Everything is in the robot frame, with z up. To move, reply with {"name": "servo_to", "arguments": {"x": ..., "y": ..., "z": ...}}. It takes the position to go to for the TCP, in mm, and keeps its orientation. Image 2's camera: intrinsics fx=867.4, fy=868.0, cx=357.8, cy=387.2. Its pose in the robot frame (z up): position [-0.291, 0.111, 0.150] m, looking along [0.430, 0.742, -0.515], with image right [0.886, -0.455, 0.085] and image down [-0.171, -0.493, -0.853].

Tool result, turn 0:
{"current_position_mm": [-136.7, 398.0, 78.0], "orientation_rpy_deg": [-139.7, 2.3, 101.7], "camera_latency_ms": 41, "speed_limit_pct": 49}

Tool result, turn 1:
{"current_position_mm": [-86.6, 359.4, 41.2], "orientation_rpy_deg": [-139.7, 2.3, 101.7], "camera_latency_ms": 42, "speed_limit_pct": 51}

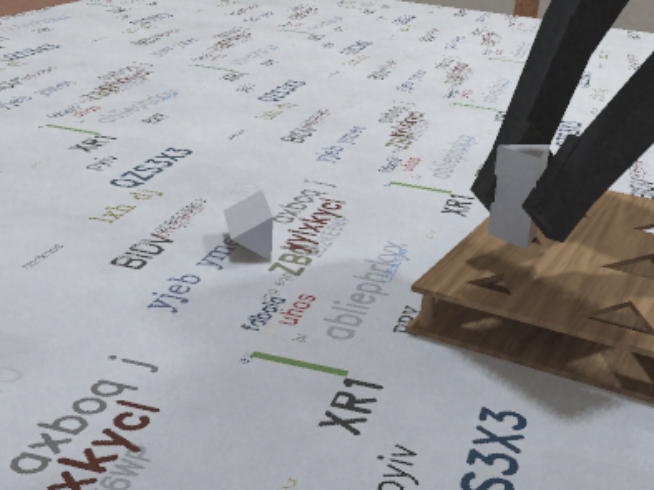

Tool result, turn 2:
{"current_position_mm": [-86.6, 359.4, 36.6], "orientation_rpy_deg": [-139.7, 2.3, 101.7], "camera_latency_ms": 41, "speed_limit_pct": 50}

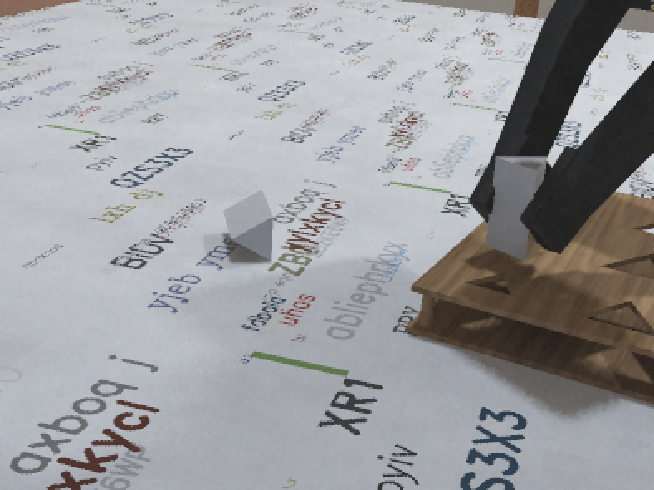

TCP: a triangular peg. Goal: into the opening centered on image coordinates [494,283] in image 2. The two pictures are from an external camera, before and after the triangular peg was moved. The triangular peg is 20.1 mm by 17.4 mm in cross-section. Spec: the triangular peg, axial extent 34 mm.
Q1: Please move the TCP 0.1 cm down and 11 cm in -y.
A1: {"name": "servo_to", "arguments": {"x": -86.6, "y": 249.4, "z": 35.6}}

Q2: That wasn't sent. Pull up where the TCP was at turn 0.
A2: [-136.7, 398.0, 78.0]
